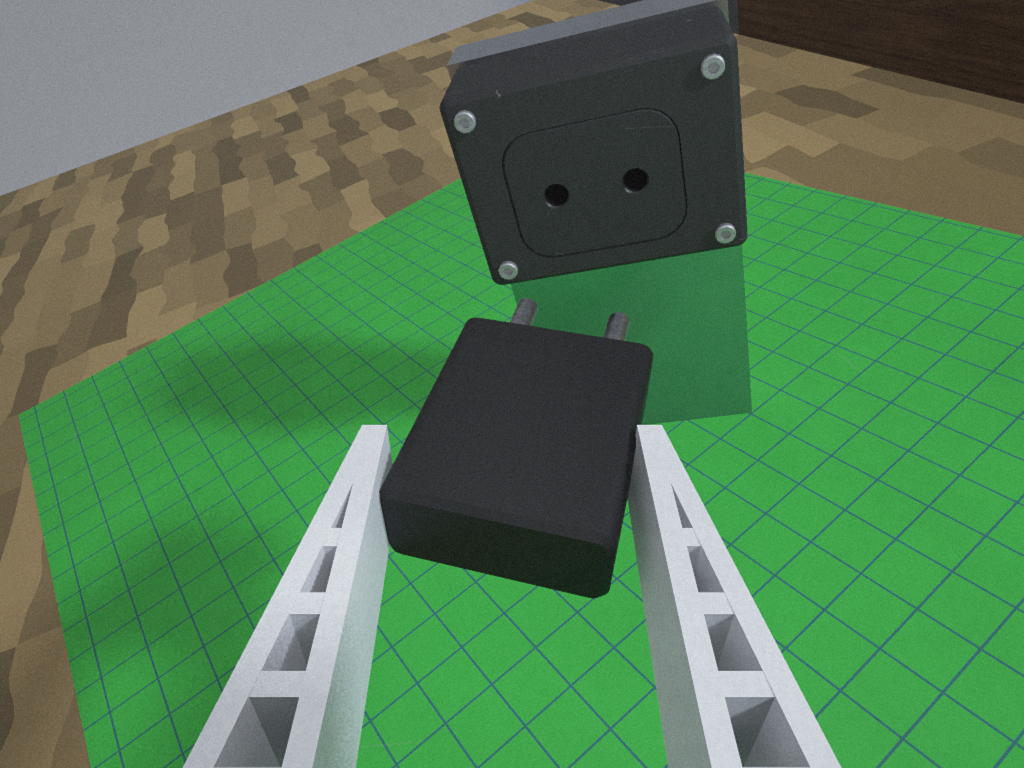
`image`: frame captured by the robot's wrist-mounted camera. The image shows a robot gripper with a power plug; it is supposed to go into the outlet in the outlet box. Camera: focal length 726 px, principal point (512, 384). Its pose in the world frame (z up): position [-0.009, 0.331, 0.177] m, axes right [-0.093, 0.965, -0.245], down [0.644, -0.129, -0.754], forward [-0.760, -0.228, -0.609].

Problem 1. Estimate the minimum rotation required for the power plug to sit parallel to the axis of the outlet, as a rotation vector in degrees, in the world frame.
[0, 0, 10]
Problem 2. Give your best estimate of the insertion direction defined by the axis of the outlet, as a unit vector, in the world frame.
[-1.00, 0.00, 0.00]
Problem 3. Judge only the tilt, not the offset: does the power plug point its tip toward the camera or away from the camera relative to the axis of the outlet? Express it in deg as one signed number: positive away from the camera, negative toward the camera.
-2
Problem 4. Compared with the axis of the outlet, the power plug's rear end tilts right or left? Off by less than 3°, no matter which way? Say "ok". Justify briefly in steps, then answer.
Tip at (573, 312)
50 mm back along its center line: (509, 499)
If it were straight, that would be at (563, 498)
The difference has a component of 55.5 px left
At about 6.45 px/mm, that's 55.5 / 6.45 = 8.6 mm
Its rear end leans asin(8.6 / 50) = 10° that way, so its tip points right
=> left
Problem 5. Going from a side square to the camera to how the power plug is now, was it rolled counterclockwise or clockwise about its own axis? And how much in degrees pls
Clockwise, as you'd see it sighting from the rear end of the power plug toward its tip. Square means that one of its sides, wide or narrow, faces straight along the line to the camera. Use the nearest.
counterclockwise, 12°
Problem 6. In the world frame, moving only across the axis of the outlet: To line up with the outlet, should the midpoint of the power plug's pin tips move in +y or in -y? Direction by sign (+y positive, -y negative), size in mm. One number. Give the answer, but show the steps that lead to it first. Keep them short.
Move right ≈ 3.9 mm, along [0.00, 0.98, -0.21]
Move away from the camera ≈ -8.5 mm, along [0.00, -0.21, -0.98]
y: 3.9 × 0.98 + -8.5 × -0.21 = 5.6 mm
=> +5.6
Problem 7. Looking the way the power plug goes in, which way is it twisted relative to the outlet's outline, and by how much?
Clockwise, 14°
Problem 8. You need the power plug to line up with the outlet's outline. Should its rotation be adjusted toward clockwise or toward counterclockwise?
It should be adjusted toward counterclockwise.
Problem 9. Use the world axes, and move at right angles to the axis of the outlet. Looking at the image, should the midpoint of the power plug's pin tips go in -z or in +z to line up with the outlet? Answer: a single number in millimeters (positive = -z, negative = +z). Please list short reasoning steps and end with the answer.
Move right ≈ 3.9 mm, along [0.00, 0.98, -0.21]
Move away from the camera ≈ -8.5 mm, along [0.00, -0.21, -0.98]
z: 3.9 × -0.21 + -8.5 × -0.98 = 7.5 mm
=> -7.5
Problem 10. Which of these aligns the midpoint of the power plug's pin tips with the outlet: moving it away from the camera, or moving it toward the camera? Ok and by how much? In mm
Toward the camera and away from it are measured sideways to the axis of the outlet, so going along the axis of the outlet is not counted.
toward, 8.5 mm
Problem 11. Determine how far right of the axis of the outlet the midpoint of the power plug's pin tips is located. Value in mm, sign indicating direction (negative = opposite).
-3.9
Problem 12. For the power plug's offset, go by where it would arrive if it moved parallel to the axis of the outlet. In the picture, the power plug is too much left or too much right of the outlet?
Too much left
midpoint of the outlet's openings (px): (595, 188)
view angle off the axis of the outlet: 25°
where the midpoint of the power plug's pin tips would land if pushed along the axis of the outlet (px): (578, 220)
